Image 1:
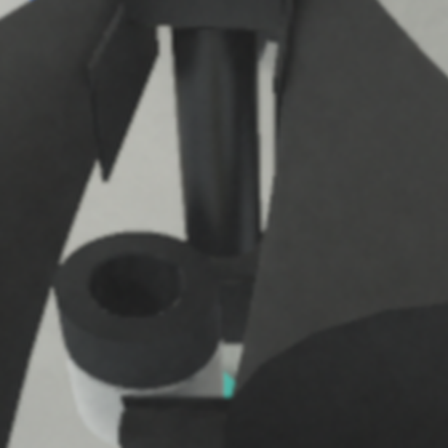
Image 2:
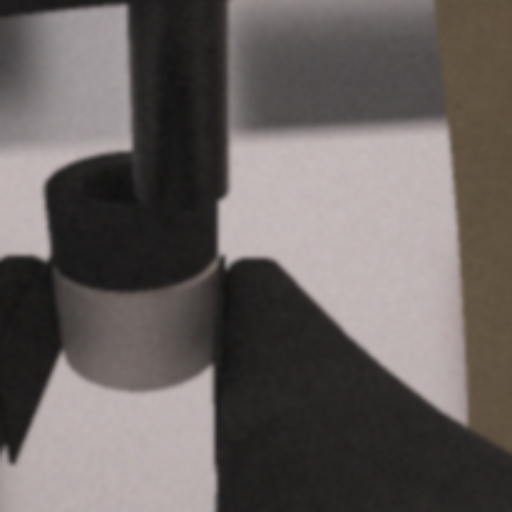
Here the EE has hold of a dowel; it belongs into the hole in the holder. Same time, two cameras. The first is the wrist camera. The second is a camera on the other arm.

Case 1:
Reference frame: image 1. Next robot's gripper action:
Move the dowel 11.2 mm to the left and 5.3 mm toward the viewer. Then guide it straight in.

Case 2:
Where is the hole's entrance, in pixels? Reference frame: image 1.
[136, 283]

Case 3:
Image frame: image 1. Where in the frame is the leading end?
[223, 232]

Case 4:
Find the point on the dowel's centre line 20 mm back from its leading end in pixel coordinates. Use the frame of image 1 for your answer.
[217, 101]

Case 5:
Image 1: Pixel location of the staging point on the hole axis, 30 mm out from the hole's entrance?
[117, 79]

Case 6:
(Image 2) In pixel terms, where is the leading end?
[181, 190]

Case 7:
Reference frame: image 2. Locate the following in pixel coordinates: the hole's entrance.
[130, 181]

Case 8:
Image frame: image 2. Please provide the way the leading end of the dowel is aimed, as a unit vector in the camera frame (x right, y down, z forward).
[0.00, 0.95, 0.30]

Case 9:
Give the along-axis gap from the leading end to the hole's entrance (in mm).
3.5

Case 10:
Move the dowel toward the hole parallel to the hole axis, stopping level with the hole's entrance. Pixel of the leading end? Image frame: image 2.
[183, 220]

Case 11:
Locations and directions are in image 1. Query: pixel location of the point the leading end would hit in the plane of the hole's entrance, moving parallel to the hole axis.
[224, 251]
